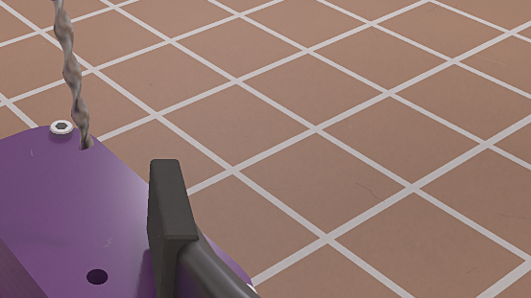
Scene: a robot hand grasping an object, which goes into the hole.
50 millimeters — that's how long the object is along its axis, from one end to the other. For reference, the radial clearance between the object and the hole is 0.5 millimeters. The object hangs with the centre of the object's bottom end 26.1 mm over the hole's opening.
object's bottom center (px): (86, 146)
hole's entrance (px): (97, 276)
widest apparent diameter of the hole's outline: 22 px
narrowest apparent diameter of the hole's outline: 16 px
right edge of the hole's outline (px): (108, 276)
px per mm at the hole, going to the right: 5.3
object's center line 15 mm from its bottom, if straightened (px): (85, 70)
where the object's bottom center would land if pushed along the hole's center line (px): (88, 253)
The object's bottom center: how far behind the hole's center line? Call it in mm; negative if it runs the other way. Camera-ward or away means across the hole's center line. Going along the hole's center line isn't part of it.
+6.2
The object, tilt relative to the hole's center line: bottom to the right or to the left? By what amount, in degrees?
8° right
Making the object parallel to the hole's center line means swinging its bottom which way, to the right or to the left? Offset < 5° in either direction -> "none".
left
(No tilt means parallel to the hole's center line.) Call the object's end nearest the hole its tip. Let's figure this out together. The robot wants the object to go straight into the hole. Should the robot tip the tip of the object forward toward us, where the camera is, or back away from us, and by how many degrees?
Back away from us, 2 degrees.
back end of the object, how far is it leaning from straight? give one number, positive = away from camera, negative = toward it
+2°
